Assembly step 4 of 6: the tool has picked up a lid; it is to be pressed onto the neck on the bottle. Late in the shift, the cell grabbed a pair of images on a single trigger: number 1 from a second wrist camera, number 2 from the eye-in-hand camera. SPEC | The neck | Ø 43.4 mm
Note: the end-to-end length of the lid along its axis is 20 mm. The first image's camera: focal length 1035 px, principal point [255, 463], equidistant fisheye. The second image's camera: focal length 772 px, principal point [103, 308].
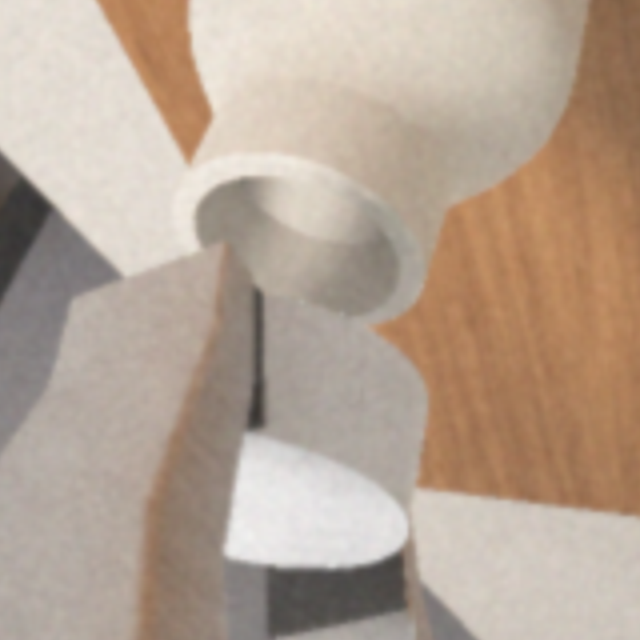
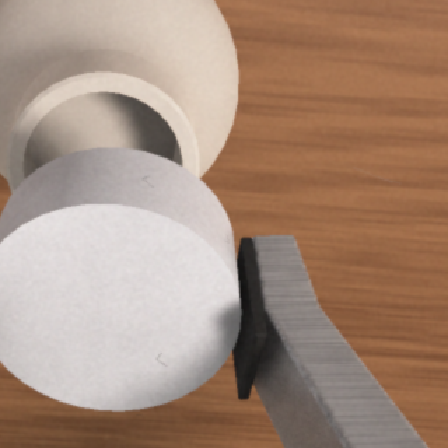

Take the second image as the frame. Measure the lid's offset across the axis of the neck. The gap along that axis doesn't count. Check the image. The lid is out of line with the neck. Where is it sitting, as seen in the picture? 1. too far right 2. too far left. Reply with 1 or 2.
1
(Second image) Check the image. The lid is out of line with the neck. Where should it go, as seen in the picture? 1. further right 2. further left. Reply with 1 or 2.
2
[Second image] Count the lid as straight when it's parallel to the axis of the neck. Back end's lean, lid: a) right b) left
b
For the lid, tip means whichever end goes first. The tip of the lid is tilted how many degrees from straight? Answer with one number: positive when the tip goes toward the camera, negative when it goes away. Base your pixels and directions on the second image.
+5°
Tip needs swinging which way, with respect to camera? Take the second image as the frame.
Away from the camera.
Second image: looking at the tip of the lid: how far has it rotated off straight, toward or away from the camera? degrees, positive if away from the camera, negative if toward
-5°
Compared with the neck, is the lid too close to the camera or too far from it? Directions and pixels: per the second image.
Too far
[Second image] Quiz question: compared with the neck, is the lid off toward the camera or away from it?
Away from it
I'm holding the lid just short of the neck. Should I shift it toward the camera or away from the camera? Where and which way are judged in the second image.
I should shift it toward the camera.
